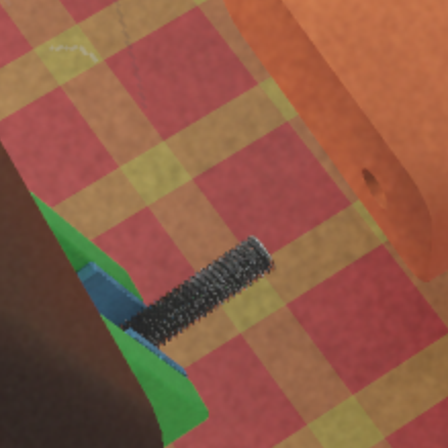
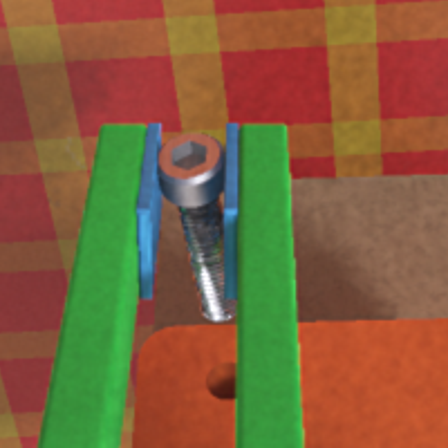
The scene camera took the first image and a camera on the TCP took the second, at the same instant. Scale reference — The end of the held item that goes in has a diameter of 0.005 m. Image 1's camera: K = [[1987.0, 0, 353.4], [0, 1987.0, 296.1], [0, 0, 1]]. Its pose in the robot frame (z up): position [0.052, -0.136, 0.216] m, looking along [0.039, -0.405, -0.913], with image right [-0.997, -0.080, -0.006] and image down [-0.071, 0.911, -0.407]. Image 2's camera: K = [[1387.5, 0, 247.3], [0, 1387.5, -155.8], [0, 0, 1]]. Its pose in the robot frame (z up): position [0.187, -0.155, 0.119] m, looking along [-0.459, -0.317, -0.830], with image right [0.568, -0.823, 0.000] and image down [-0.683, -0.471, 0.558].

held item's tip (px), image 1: (263, 252)
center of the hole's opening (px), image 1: (375, 188)
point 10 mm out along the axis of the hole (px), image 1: (301, 231)
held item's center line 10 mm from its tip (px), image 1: (191, 301)
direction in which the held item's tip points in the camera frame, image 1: [0.80, -0.56, 0.24]
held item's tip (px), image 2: (221, 305)
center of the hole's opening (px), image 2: (227, 380)
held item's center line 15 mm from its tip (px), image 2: (202, 220)
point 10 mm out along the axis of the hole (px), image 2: (223, 330)
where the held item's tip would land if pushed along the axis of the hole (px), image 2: (227, 382)
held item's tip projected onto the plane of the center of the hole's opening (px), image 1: (375, 188)
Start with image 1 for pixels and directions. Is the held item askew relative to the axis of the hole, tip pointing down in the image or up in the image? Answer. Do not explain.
up
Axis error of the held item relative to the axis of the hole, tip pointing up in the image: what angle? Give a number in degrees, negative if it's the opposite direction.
+4.5
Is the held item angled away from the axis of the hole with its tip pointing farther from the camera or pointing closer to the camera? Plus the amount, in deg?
1.7 deg farther
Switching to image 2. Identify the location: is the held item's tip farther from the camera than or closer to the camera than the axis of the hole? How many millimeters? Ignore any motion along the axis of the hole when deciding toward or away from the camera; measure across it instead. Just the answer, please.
0.2 mm closer
